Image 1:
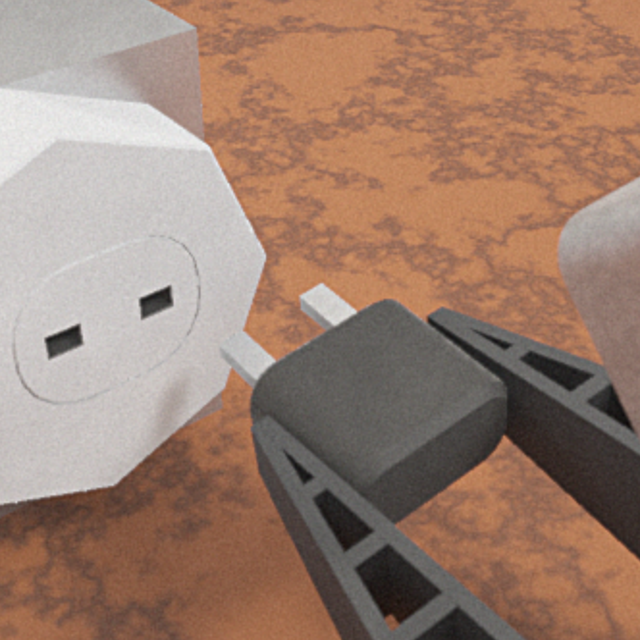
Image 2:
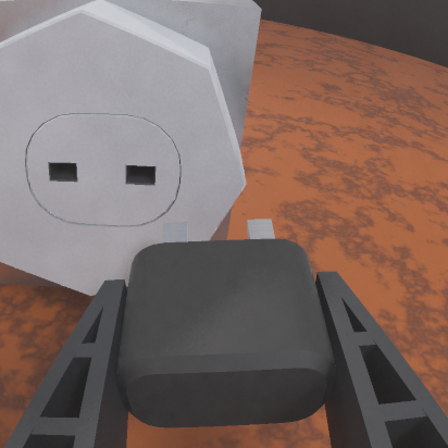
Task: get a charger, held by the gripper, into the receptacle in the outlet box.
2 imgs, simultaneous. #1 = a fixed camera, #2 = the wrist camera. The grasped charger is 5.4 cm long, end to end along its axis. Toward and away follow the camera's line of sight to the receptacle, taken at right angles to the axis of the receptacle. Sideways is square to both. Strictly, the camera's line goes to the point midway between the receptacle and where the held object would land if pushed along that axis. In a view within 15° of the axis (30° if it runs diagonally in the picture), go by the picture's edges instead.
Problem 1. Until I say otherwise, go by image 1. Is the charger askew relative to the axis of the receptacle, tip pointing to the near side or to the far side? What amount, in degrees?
2.6° to the near side
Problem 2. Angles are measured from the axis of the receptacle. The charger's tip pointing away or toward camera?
toward
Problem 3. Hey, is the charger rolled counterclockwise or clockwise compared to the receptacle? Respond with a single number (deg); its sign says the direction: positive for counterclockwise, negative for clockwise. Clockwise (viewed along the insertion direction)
7.7
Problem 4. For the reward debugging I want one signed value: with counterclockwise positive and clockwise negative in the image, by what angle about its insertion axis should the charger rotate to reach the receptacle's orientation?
-7.7°
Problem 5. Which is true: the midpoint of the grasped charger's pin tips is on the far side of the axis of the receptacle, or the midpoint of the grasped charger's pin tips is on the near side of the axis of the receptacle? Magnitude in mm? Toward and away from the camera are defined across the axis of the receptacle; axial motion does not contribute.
23.9 mm to the far side
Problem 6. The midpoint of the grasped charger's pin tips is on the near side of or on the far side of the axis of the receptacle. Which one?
Far side
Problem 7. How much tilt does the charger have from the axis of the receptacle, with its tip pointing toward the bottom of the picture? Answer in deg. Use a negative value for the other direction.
-1.5
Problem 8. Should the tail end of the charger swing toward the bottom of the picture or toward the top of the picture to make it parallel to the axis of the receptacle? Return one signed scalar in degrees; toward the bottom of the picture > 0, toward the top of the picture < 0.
-1.5
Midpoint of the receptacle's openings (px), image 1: (111,321)
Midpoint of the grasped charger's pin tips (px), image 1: (270,318)
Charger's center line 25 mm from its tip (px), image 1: (342,381)
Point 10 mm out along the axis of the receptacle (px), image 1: (135,345)
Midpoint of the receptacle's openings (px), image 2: (101,173)
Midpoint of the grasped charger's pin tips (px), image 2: (217,225)
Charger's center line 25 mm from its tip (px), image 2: (221,291)
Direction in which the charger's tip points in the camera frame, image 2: [-0.03, -0.70, 0.72]
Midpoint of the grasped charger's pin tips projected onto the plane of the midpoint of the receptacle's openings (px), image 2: (215,203)
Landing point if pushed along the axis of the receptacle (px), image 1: (240,293)
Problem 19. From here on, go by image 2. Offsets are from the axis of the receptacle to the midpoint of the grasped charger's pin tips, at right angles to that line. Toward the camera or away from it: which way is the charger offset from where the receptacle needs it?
Away
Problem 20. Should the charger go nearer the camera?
Yes
